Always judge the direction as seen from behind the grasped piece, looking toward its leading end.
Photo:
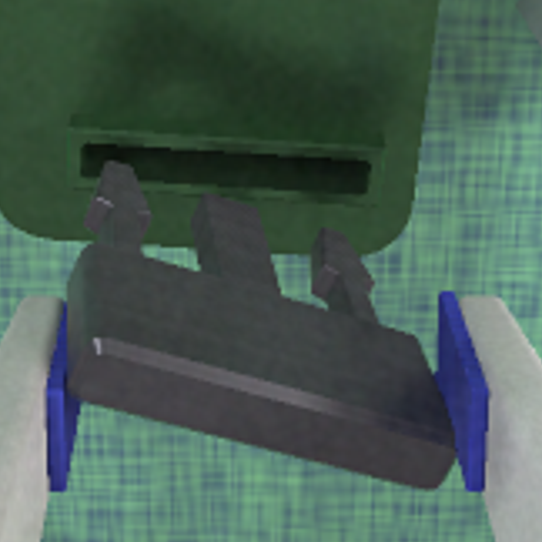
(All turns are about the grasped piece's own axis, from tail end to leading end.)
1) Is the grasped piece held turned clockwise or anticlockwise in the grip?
Clockwise
